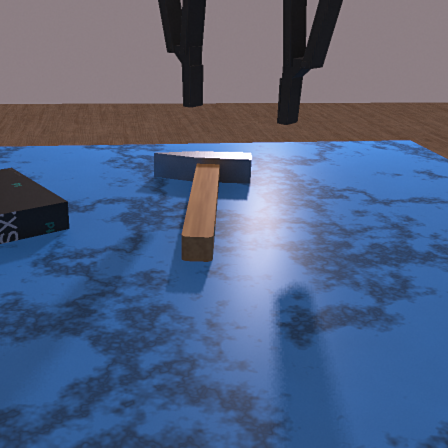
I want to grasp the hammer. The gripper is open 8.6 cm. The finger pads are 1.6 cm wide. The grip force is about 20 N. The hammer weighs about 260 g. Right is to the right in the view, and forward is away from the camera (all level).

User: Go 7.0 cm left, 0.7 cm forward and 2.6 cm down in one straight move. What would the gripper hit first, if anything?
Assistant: Nothing
